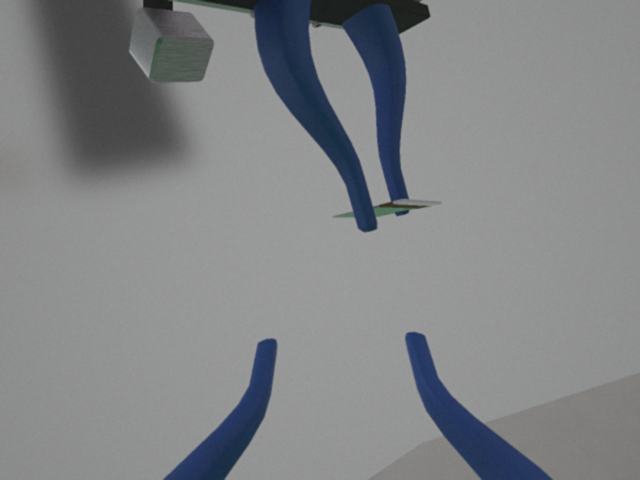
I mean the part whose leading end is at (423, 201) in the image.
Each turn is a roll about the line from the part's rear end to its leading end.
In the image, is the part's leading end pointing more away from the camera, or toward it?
Toward
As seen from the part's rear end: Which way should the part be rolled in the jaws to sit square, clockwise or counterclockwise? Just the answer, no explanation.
Clockwise
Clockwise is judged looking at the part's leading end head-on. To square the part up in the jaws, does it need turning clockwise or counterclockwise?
Counterclockwise
